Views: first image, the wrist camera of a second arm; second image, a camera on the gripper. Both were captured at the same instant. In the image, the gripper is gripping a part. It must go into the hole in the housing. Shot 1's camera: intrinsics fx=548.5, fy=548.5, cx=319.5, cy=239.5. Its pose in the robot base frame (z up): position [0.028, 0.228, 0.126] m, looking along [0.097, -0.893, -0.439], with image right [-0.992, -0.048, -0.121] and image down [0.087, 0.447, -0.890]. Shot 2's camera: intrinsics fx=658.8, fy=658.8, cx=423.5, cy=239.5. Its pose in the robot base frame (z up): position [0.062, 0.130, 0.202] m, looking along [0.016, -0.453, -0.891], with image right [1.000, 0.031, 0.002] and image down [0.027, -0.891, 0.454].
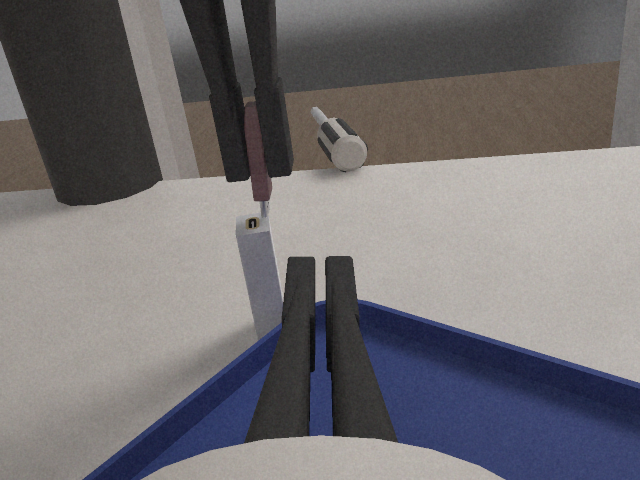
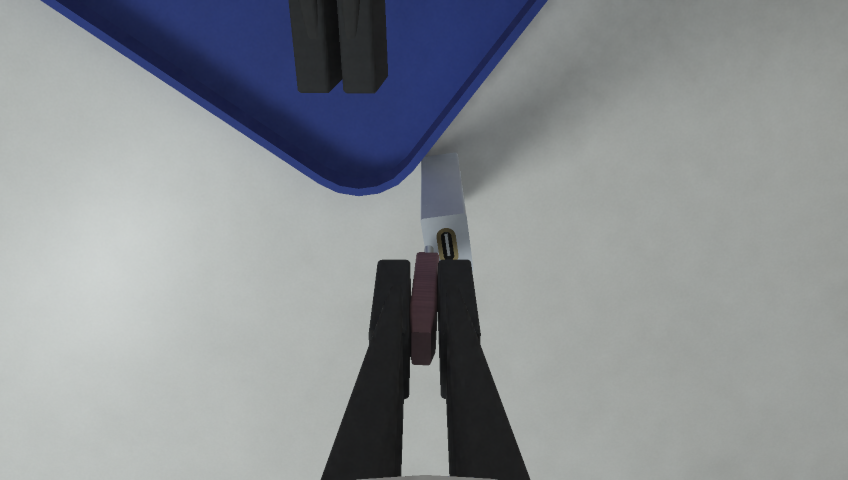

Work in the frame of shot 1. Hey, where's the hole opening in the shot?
(252, 223)
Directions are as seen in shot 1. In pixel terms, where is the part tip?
(265, 213)
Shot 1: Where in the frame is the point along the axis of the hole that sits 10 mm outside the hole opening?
(247, 197)
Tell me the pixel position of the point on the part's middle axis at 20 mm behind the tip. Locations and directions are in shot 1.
(259, 160)
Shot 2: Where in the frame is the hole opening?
(447, 246)
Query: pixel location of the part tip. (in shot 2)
(428, 258)
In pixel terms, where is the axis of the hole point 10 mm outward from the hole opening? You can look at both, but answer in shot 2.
(448, 264)
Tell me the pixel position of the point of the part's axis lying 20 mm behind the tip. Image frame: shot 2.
(425, 299)
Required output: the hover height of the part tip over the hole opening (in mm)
2.2
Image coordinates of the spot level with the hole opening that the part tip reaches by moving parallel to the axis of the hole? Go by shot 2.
(428, 254)
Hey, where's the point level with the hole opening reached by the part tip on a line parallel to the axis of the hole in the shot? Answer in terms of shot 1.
(266, 219)
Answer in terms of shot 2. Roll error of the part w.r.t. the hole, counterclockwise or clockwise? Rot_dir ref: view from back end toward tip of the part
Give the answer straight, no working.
clockwise
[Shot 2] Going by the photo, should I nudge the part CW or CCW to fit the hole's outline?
Nudge it 8° CCW.
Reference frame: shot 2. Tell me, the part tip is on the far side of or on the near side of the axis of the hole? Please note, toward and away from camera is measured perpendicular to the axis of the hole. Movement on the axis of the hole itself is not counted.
far side
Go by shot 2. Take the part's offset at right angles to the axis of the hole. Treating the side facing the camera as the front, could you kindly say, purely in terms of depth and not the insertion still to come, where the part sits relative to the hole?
Behind it
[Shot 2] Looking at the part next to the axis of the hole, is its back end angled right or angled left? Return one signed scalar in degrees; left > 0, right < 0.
3
